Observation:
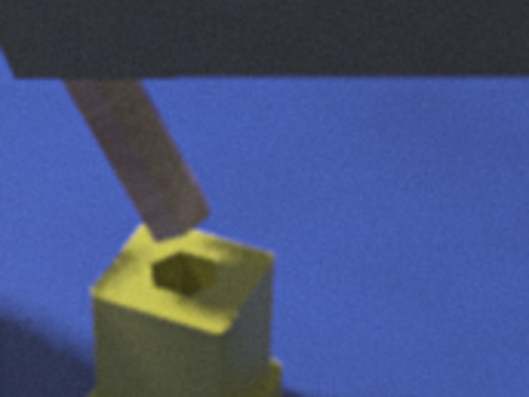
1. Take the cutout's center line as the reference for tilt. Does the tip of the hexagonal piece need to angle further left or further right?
Further left
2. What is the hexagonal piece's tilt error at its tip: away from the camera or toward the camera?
The tip is off by 15° toward the camera.
